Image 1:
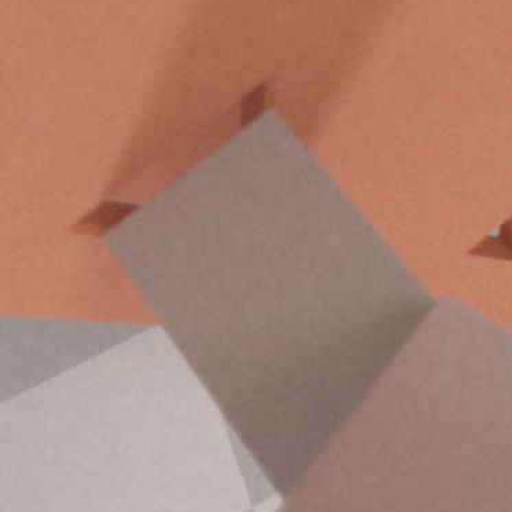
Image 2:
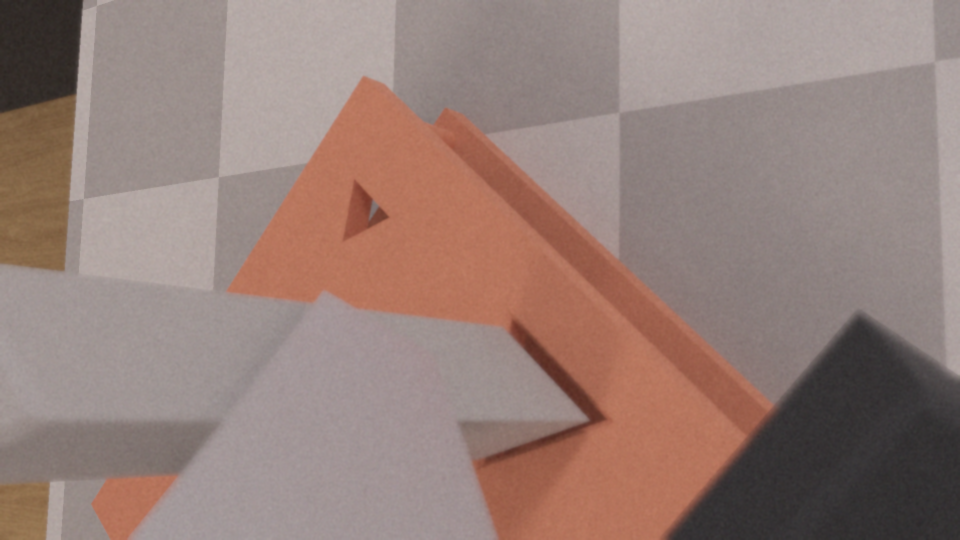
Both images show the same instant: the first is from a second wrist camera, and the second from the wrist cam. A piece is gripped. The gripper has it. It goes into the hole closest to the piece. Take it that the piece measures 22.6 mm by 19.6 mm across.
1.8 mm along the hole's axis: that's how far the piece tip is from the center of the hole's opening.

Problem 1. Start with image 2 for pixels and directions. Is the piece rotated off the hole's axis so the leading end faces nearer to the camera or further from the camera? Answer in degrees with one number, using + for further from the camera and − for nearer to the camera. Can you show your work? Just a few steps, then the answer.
Leading end at (525, 402)
50 mm back along its center line: (309, 396)
If it were straight, that would be at (309, 396)
The difference has a component of 0.0 px further from the camera
At about 5.7 px/mm, that's 0.0 / 5.7 = 0.0 mm
Its rear end leans asin(0.0 / 50) = 0° that way
Answer: 0
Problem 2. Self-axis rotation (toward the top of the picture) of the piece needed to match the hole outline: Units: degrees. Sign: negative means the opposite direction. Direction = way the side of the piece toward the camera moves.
0
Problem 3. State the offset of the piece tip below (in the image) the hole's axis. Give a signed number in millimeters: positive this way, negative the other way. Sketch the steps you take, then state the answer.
Leading end at (525, 402), hole at (530, 399)
Gap along the axis ≈ 1.8 mm
Pushed straight in, it lands at (531, 402)
Its miss has a component of 2.8 px toward the bottom of the picture
Scale that way ≈ 6.09 px/mm
Offset = 2.8 / 6.09 = 0.5 mm
Answer: 0.5
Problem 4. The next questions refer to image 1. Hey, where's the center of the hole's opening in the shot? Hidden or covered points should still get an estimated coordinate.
(206, 189)
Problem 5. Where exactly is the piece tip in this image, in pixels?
(211, 196)
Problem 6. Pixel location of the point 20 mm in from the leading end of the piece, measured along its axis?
(300, 312)
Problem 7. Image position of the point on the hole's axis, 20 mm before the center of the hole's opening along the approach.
(294, 303)
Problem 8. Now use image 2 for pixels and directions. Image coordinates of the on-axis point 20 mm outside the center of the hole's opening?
(457, 397)
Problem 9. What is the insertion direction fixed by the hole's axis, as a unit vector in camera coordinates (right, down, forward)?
[0.58, 0.11, 0.81]
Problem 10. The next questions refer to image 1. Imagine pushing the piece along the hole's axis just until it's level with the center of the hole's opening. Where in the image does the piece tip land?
(203, 187)
